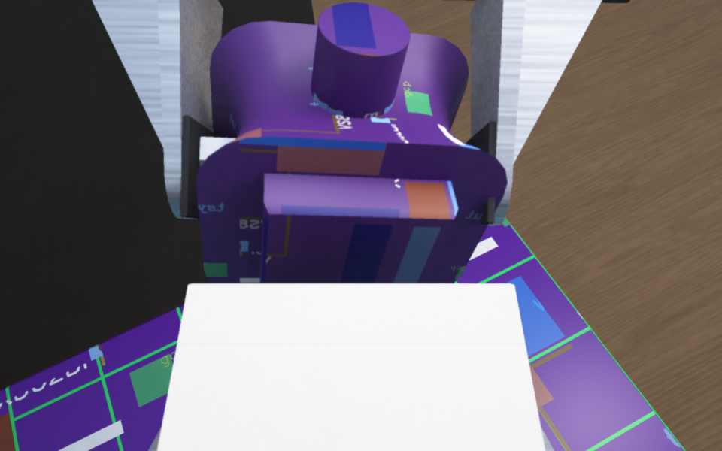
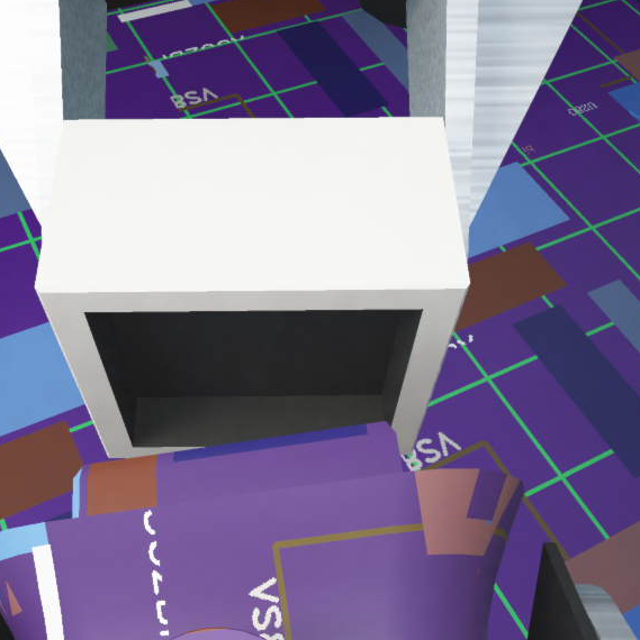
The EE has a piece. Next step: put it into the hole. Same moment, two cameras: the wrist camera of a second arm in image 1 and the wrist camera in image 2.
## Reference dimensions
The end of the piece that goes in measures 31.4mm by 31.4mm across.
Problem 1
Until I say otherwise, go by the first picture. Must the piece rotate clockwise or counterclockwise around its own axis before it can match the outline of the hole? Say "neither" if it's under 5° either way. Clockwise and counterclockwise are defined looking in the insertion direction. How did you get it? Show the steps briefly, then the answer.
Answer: Across its leading end, its midline runs from (265, 268) to (430, 270)
Matched to the hole, that would run from (266, 275) to (432, 263)
So it's rolled about 9° counterclockwise
Final answer: clockwise
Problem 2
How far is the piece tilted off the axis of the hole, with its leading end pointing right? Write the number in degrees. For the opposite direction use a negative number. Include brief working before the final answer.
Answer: Leading end at (350, 269)
30 mm back along its center line: (338, 152)
If it were straight, that would be at (350, 144)
The difference has a component of 12.2 px left
At about 4.76 px/mm, that's 12.2 / 4.76 = 2.6 mm
Its back end leans asin(2.6 / 30) = 5° that way, so its leading end points right
Final answer: 5
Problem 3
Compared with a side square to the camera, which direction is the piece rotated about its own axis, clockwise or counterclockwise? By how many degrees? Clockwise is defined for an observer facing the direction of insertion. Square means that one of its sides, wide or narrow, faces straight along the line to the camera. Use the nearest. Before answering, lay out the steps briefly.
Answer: Across its leading end, its midline runs from (265, 268) to (430, 270)
Square to the camera, that would run from (267, 278) to (433, 261)
So it's rolled about 12° counterclockwise
Final answer: 12° counterclockwise
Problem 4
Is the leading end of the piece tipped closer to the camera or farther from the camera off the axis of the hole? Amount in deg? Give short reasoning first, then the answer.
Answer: Leading end at (350, 269)
30 mm back along its center line: (338, 152)
If it were straight, that would be at (350, 144)
The difference has a component of 6.4 px farther from the camera
At about 3.23 px/mm, that's 6.4 / 3.23 = 2.0 mm
Its back end leans asin(2.0 / 30) = 4° that way, so its leading end points closer to the camera
Final answer: 4° closer
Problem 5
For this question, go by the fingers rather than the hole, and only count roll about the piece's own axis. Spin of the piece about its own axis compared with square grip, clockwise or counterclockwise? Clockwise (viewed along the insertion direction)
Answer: counterclockwise
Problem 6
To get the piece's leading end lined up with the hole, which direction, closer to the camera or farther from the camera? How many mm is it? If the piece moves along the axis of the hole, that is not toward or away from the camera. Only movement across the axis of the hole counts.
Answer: 2.2 mm farther
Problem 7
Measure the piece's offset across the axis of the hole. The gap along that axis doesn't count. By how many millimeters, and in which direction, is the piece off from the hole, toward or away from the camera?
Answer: 2.2 mm toward the camera
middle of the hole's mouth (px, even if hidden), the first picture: (351, 345)
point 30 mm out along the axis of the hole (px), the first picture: (351, 202)
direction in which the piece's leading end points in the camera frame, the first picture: [0.09, 0.78, -0.62]
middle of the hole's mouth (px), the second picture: (257, 388)
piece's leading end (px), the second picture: (258, 485)
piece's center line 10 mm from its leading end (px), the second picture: (266, 577)
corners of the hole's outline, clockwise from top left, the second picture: (83, 312), (423, 309), (386, 444), (132, 447)
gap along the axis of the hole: 13.4 mm
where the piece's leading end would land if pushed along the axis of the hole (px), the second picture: (258, 379)
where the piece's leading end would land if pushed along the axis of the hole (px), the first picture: (350, 340)
